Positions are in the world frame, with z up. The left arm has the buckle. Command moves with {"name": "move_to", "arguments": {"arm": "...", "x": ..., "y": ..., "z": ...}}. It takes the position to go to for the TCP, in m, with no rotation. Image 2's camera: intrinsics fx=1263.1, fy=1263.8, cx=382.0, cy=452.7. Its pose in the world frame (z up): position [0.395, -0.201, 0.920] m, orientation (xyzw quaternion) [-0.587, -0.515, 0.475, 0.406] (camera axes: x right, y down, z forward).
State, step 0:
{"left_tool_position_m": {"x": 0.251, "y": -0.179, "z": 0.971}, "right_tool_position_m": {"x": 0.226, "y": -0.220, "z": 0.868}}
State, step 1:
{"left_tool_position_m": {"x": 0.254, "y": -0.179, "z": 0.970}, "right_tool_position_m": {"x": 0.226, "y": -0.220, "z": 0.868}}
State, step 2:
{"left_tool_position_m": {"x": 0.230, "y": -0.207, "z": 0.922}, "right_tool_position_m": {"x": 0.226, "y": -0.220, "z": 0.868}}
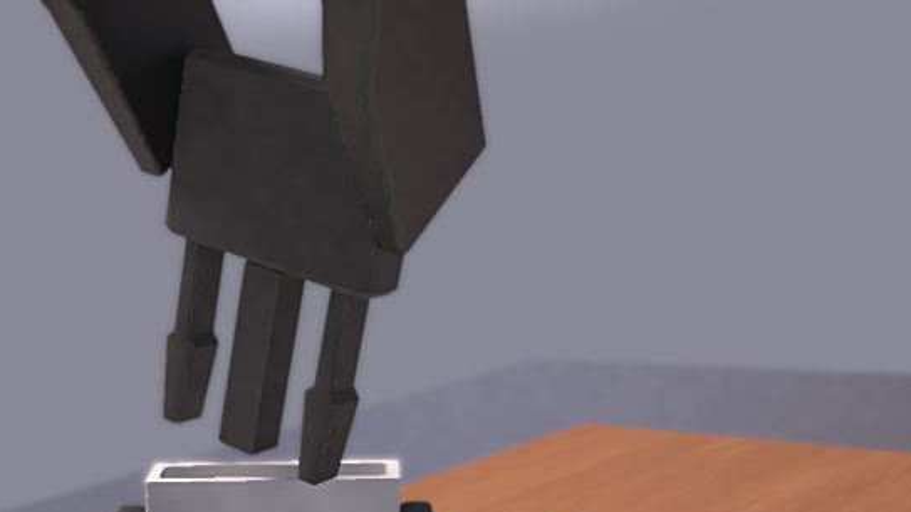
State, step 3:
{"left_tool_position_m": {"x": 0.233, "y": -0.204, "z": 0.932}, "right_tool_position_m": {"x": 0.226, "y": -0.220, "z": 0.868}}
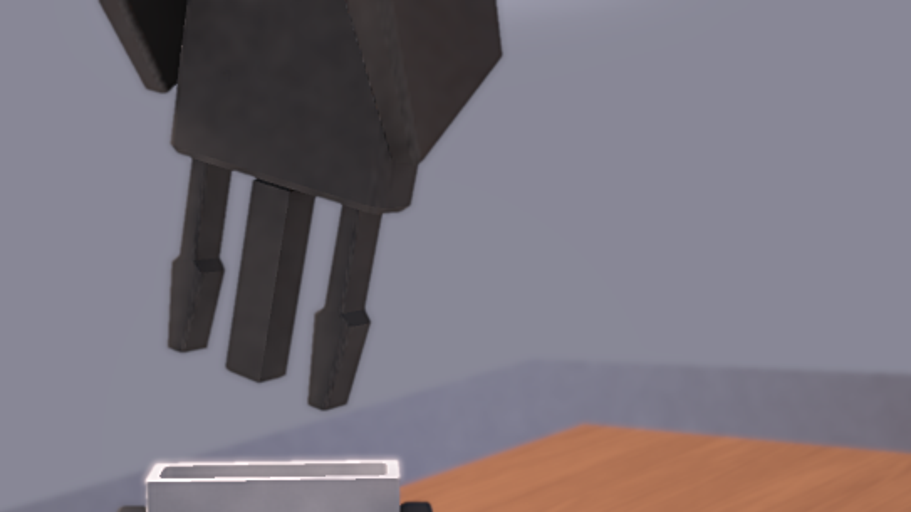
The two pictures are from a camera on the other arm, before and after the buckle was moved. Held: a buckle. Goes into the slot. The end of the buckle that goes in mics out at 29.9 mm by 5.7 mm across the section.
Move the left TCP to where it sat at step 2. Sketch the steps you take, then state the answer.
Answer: Now at {"x": 0.233, "y": -0.204, "z": 0.932}
Move by {"x": -0.003, "y": -0.003, "z": -0.010}
x: 0.233 - 0.003 = 0.230
y: -0.204 - 0.003 = -0.207
z: 0.932 - 0.010 = 0.922
Final answer: {"name": "move_to", "arguments": {"arm": "left", "x": 0.230, "y": -0.207, "z": 0.922}}
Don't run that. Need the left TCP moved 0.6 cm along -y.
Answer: {"name": "move_to", "arguments": {"arm": "left", "x": 0.233, "y": -0.210, "z": 0.932}}
